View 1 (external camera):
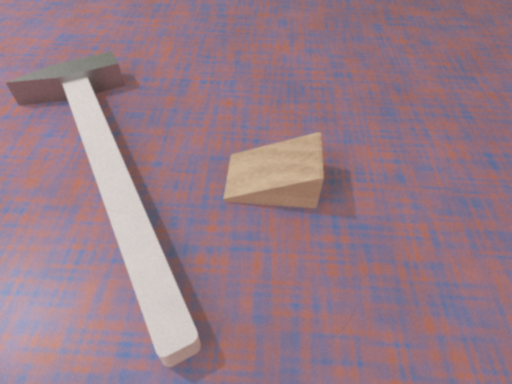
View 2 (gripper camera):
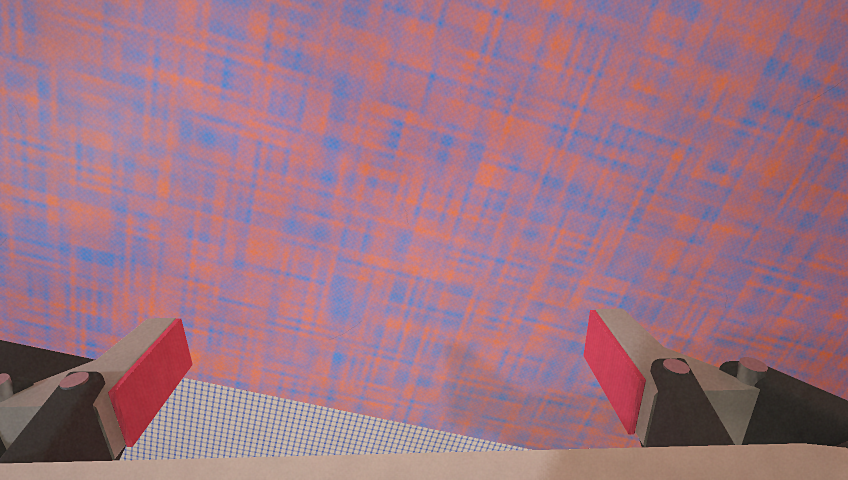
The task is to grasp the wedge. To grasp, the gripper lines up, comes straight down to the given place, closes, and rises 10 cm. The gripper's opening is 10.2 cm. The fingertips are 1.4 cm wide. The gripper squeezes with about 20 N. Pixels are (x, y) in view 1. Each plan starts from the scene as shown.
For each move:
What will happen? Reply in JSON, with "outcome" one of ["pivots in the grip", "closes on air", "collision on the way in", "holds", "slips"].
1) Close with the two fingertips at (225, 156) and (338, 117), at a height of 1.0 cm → {"outcome": "slips"}
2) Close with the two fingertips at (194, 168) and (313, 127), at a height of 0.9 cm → {"outcome": "slips"}
